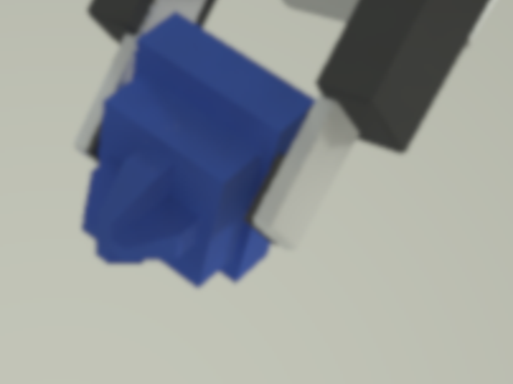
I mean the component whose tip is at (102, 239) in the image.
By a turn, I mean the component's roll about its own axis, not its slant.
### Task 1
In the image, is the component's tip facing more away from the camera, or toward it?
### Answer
Toward
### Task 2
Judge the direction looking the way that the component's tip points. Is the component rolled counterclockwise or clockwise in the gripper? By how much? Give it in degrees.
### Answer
Counterclockwise, 15°
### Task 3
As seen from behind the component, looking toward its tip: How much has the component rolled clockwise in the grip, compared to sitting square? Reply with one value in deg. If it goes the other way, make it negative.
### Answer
-15
